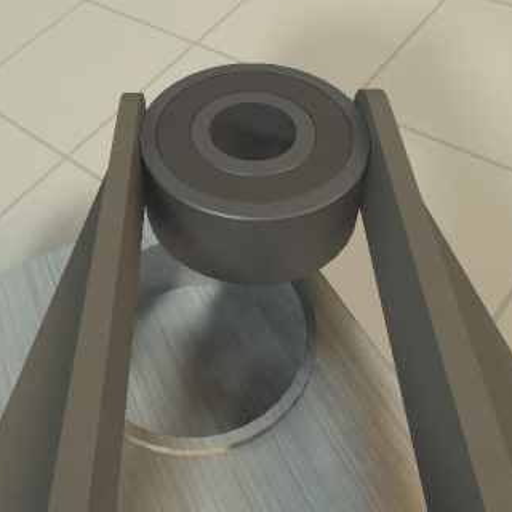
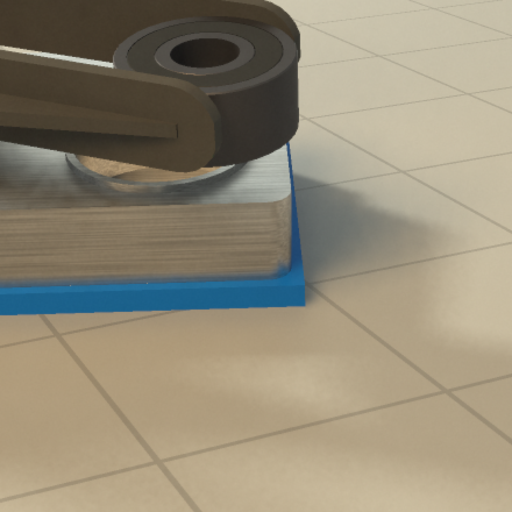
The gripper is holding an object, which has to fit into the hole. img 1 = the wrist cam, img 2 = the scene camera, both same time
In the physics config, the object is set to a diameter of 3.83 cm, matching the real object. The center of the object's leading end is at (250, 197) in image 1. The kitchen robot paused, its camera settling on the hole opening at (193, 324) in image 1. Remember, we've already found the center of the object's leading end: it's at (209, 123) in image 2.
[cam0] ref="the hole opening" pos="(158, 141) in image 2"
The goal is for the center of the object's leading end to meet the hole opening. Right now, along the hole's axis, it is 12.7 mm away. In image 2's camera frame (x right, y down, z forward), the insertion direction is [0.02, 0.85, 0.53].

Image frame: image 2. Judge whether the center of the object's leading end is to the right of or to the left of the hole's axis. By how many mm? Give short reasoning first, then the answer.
Leading end at (209, 123), hole at (158, 141)
Gap along the axis ≈ 12.7 mm
Pushed straight in, it lands at (211, 176)
Its miss has a component of 50.5 px right
Scale that way ≈ 4.48 px/mm
Offset = 50.5 / 4.48 = 11.3 mm
Answer: right, 11.3 mm
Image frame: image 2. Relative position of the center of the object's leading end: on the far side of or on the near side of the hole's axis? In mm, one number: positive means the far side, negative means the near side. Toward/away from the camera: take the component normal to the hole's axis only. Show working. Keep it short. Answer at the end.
Image 2: leading end at (209, 123), hole at (158, 141)
Image 1: leading end at (250, 197), hole at (193, 324)
Let g be the gap along the axis, d the offset away from image 2's camera, and s the offset to the right in image 2
s ≈ 11.3 mm
In image 2 it looks 3.3 mm out along the axis: 0.9 g + 0.44 d - 0.01 s = 3.3
In image 1 it looks 13.4 mm across the axis (right is positive): -0.94 d - 0.33 s = 13.4
Solving: g = 12.7 mm, d = -18.2 mm
Answer: -18.2
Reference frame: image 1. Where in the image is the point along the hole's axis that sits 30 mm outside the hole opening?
(178, 212)
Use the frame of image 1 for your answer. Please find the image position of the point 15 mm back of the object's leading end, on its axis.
(252, 136)
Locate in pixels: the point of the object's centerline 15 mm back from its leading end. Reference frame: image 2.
(205, 59)
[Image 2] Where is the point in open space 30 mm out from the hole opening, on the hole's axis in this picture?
(151, 17)
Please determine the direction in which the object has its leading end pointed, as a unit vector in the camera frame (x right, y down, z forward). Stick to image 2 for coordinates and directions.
[0.04, 0.83, 0.56]
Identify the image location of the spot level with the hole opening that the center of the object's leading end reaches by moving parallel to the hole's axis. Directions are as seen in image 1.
(251, 240)
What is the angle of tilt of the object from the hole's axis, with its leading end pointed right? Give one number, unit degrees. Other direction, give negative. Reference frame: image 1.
-2
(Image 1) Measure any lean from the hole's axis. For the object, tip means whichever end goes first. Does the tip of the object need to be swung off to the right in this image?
Yes.
